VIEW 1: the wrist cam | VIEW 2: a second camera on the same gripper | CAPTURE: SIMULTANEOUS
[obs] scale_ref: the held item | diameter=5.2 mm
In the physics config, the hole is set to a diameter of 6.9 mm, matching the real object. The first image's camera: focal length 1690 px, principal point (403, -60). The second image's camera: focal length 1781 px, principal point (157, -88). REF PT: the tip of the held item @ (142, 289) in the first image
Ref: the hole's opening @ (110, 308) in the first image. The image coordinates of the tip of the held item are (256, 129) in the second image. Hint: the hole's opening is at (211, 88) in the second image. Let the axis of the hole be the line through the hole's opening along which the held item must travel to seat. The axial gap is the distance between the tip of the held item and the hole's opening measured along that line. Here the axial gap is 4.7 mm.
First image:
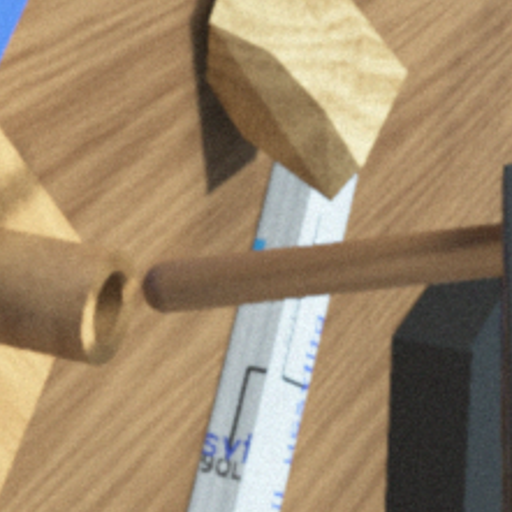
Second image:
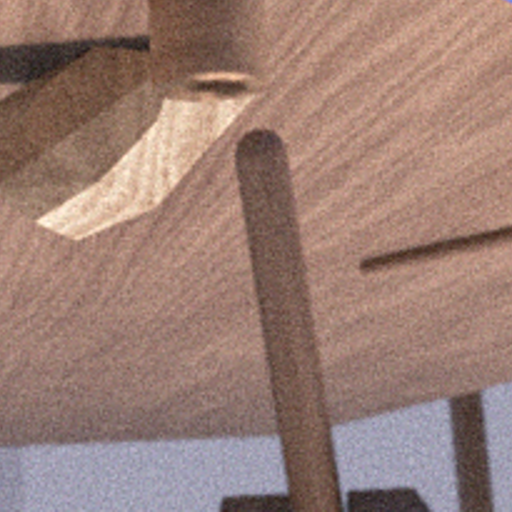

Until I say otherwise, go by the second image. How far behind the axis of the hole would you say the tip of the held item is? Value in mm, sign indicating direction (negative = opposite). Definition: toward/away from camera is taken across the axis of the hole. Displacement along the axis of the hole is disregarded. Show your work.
The second image: leading end at (256, 129), hole at (211, 88)
The first image: leading end at (142, 289), hole at (110, 308)
Let g be the gap along the axis, d the offset away from the second image's camera, and s the offset to the right in the second image
s ≈ 4.2 mm
In the second image it looks 4.2 mm out along the axis: 0.97 g + 0.23 d = 4.2
In the first image it looks -2.4 mm across the axis (down is positive): -0.64 d - 0.76 s = -2.4
Solving: g = 4.6 mm, d = -1.2 mm
Final answer: -1.2
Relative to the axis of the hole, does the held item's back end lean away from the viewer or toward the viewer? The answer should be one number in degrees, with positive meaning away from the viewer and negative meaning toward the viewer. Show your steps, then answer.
If it were straight, the held item would be seen about 78° from end-on
It's seen about 99° from end-on
Its back end leans 99 - 78 = 21° away from the viewer, so its leading end points toward the viewer
Final answer: 21
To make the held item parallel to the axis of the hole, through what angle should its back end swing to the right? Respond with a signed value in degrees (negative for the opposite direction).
-6
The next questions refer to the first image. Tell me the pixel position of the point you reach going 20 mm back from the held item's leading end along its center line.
(342, 267)
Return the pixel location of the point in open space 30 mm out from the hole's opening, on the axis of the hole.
(388, 365)
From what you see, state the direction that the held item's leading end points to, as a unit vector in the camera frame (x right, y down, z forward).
[-0.99, 0.12, 0.02]
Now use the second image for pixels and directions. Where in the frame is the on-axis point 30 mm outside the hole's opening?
(228, 402)
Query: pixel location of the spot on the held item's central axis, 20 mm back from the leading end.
(289, 331)
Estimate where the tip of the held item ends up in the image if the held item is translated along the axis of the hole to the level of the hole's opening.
(253, 82)
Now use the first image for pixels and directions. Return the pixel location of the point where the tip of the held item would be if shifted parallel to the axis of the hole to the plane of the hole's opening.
(100, 281)
